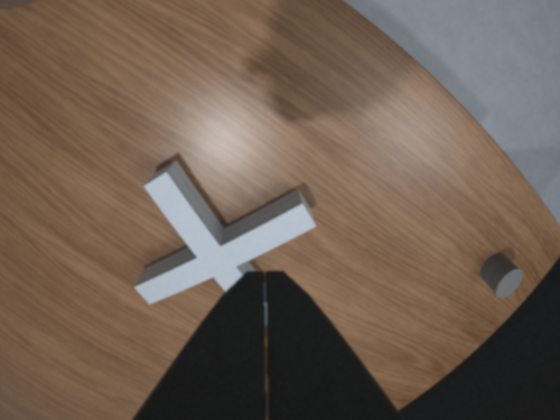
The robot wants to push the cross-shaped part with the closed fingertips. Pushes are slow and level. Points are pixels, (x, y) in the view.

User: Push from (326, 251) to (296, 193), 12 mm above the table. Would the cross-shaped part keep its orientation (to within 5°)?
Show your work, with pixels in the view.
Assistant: In the view, it goes mostly up.
The center of mass is at (218, 252).
The push's line passes right of the center of mass.
Pushing up, right of the center of mass, turns it counterclockwise.
Answer: No.
